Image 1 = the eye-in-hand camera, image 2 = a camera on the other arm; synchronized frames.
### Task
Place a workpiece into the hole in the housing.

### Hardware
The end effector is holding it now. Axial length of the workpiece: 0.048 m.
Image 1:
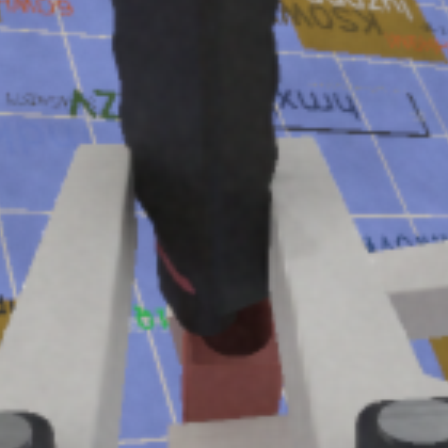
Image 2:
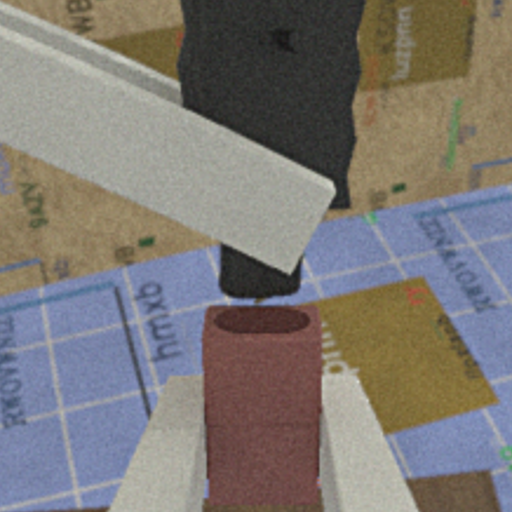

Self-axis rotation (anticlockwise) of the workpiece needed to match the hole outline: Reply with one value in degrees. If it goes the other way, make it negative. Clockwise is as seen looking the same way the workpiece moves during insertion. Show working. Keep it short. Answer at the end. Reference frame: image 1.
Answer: Across its leading end, its midline runs from (170, 310) to (224, 289)
Matched to the hole, that would run from (168, 300) to (227, 298)
So it's rolled about 24° anticlockwise
Answer: -24
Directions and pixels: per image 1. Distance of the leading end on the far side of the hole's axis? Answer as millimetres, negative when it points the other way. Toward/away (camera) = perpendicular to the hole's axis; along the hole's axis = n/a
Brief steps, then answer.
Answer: Image 1: leading end at (197, 299), hole at (235, 310)
Image 2: leading end at (259, 289), hole at (262, 320)
Let g be the gap along the axis, d the offset away from image 1's camera, and s the offset to the right in image 1
s ≈ -3.9 mm
In image 1 it looks 0.8 mm out along the axis: 0.59 g + 0.81 d + 0.02 s = 0.8
In image 2 it looks 3.8 mm out along the axis: 0.91 g - 0.04 d - 0.41 s = 3.8
Solving: g = 2.4 mm, d = -0.7 mm
Answer: -0.7
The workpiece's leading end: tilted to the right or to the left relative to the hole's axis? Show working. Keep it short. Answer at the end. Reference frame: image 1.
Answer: Leading end at (197, 299)
30 mm back along its center line: (189, 73)
If it were straight, that would be at (208, 86)
The difference has a component of 19.9 px to the left
At about 11.76 px/mm, that's 19.9 / 11.76 = 1.7 mm
Its back end leans asin(1.7 / 30) = 3° that way, so its leading end points to the right
Answer: right
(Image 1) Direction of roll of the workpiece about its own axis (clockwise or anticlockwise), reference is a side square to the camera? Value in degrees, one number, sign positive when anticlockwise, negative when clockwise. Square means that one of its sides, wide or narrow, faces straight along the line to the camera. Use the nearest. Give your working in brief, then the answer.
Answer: Across its leading end, its midline runs from (170, 310) to (224, 289)
Square to the camera, that would run from (168, 300) to (227, 298)
So it's rolled about 24° anticlockwise
Answer: 24
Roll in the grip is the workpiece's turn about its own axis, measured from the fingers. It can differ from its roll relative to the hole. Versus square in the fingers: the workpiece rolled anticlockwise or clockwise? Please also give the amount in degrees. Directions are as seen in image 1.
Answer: 24° anticlockwise
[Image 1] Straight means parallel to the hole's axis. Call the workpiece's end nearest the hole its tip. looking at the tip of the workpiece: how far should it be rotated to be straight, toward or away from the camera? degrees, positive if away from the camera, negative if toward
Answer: +3°
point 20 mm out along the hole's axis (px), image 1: (246, 183)
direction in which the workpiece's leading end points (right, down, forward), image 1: [0.07, 0.75, 0.66]
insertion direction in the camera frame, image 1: [0.01, 0.71, 0.71]
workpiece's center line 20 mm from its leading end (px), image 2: (268, 129)
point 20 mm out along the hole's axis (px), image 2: (260, 158)
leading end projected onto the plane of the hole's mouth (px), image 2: (260, 307)
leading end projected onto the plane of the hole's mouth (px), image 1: (197, 313)
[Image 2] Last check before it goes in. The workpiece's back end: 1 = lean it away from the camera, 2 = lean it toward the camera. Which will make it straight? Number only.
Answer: 2
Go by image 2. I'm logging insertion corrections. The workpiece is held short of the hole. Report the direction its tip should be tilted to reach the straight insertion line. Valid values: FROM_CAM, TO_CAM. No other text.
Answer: FROM_CAM
